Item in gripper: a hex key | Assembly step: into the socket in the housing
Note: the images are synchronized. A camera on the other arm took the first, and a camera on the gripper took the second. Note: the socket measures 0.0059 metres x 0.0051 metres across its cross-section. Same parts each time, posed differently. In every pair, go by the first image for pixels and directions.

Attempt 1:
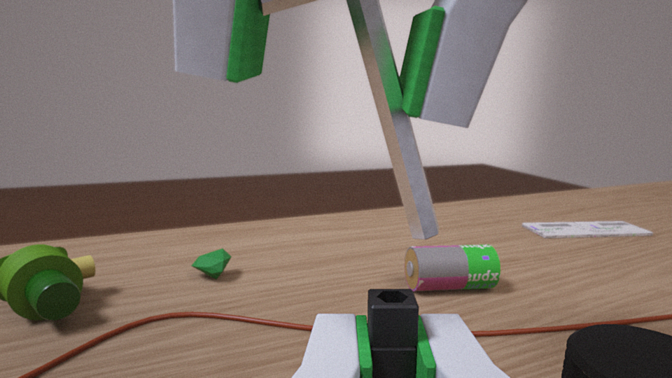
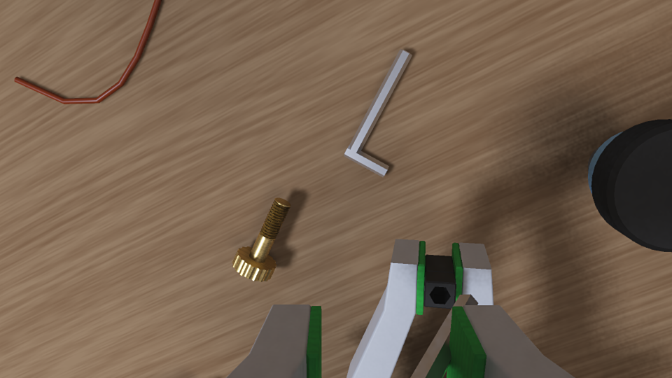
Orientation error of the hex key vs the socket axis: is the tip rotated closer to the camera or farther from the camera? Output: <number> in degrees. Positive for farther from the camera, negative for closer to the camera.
5
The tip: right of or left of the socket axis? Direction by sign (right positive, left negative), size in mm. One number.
5.9
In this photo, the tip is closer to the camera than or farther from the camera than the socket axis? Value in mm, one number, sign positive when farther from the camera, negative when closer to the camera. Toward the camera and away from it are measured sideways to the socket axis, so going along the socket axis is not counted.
4.4
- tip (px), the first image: (426, 234)

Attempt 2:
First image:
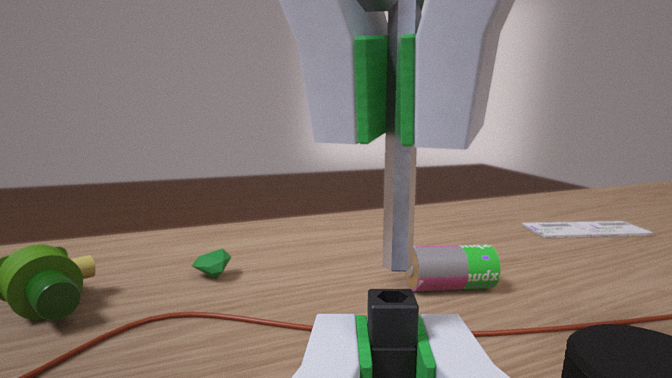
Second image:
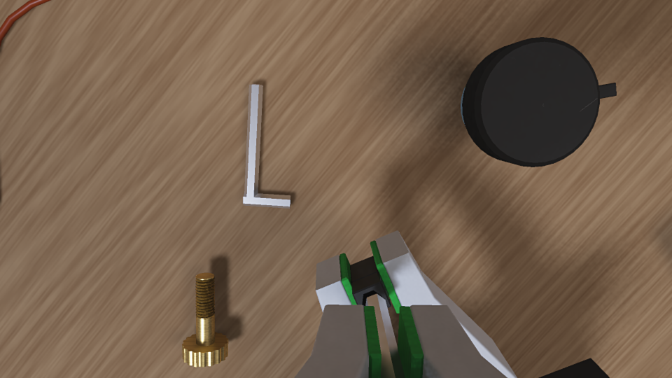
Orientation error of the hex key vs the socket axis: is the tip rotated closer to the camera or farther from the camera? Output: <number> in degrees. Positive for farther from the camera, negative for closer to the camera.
0
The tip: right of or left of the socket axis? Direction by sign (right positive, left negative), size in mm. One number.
0.8
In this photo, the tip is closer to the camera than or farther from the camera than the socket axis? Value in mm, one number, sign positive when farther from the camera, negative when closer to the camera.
1.3
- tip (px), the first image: (397, 267)

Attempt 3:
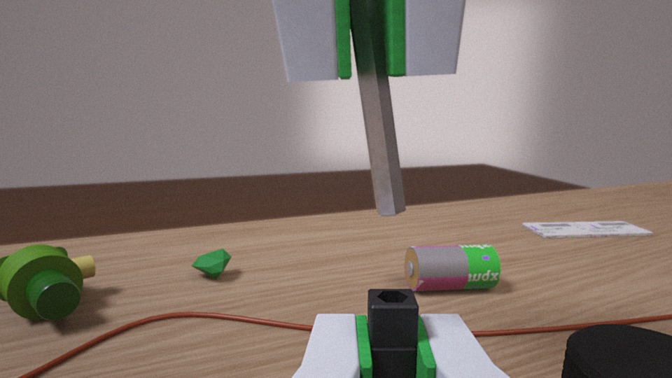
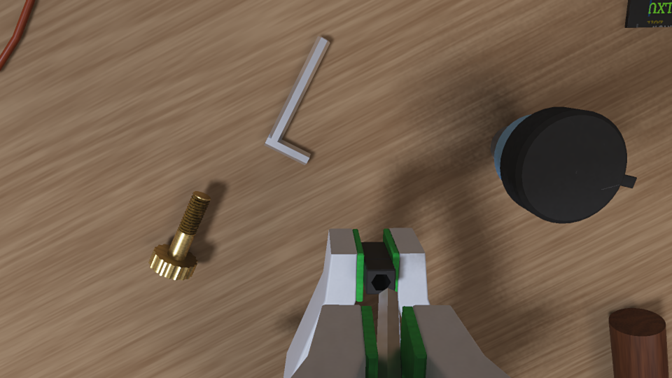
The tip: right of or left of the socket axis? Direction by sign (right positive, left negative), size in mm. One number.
-0.6
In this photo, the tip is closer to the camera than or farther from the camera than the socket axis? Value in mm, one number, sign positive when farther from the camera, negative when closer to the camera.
3.0
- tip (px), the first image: (391, 212)
